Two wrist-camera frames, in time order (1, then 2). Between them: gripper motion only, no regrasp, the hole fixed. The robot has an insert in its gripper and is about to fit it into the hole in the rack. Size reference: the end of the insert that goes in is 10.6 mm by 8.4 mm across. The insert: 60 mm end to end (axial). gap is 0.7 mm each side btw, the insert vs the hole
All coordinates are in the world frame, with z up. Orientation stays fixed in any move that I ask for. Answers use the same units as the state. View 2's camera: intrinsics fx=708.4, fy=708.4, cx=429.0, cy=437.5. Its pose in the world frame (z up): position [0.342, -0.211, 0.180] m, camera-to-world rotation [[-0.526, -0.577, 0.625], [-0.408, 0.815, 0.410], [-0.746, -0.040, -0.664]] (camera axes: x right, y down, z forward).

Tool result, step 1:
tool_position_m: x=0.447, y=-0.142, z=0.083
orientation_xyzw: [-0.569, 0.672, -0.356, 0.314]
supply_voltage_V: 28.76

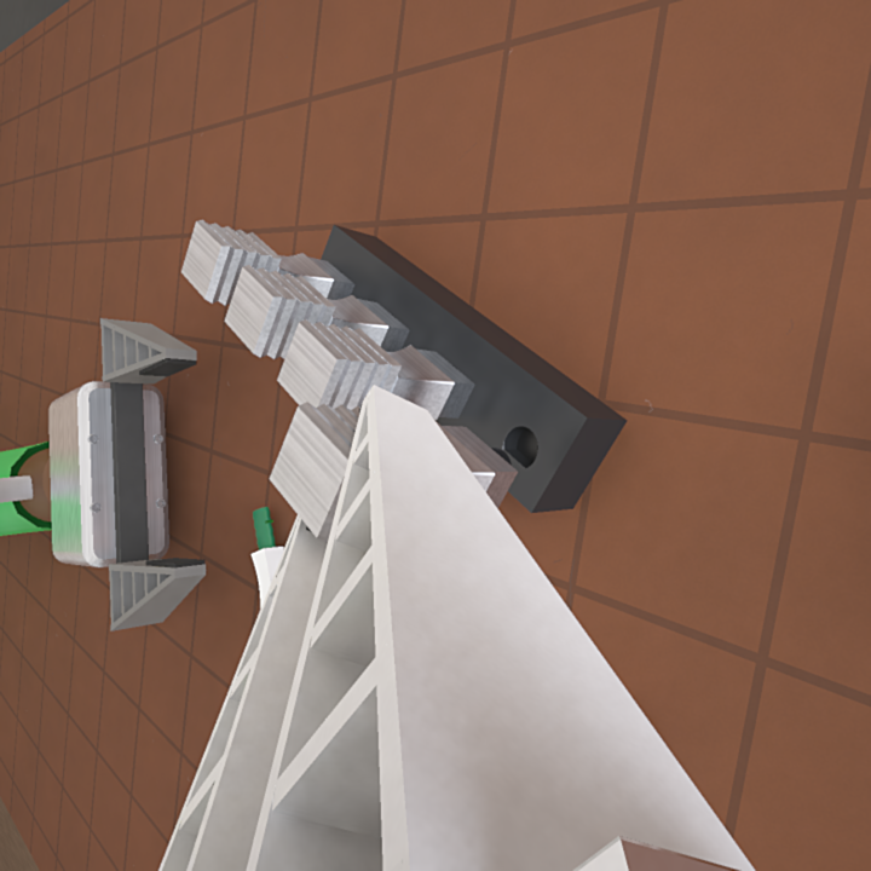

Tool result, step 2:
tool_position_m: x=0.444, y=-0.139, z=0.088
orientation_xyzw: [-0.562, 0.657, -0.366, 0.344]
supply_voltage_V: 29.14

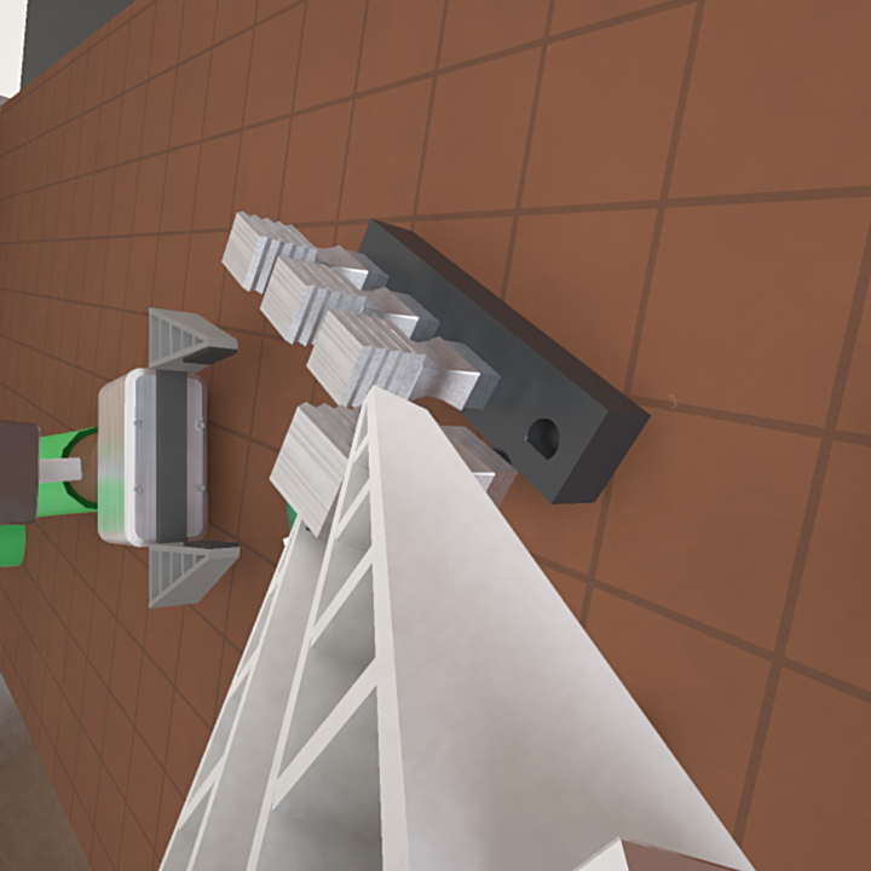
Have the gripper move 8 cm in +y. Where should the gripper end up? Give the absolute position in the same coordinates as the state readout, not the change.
x=0.444, y=-0.059, z=0.088
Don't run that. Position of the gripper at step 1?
x=0.447, y=-0.142, z=0.083
